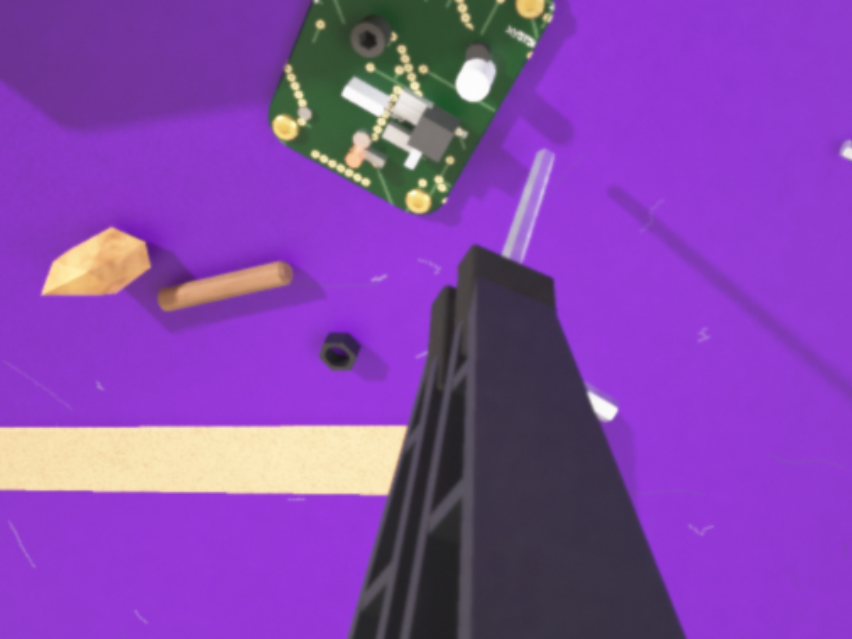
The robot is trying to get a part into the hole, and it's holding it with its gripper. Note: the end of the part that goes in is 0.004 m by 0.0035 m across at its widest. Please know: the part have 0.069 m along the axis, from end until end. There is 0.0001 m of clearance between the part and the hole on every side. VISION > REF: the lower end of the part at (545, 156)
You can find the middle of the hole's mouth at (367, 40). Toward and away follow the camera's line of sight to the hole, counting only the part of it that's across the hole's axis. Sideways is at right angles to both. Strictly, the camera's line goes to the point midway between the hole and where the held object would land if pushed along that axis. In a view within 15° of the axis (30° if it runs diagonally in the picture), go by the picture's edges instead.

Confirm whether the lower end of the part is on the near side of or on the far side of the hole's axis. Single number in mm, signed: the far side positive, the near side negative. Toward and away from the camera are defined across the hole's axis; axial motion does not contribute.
3.1

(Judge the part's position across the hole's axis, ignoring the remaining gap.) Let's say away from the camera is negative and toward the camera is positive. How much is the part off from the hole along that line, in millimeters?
-3.1 mm

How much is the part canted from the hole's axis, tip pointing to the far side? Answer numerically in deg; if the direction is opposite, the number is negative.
0

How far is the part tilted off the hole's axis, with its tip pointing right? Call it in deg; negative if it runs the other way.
1
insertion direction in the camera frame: [0.17, -0.57, 0.80]
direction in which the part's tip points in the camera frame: [0.19, -0.56, 0.81]
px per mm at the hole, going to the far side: 4.5
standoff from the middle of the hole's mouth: 1.1 mm
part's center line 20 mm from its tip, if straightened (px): (533, 200)
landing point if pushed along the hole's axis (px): (546, 154)
